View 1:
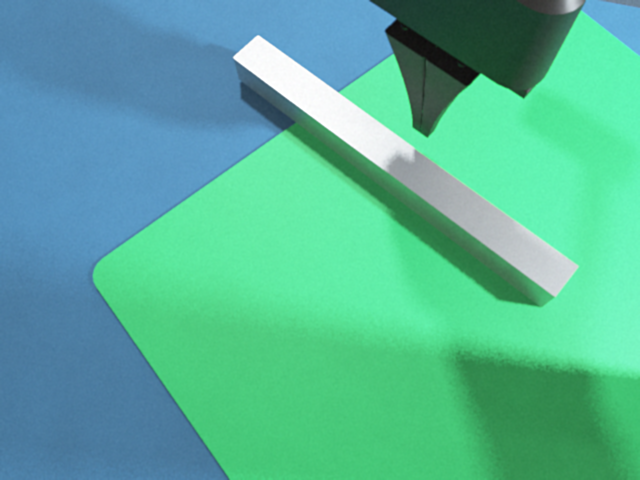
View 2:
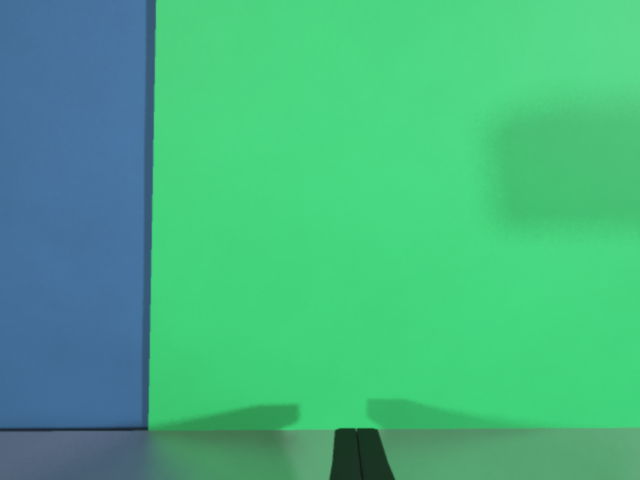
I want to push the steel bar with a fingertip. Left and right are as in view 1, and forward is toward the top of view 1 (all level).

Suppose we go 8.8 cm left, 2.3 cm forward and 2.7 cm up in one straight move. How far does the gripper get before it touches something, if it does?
All the way
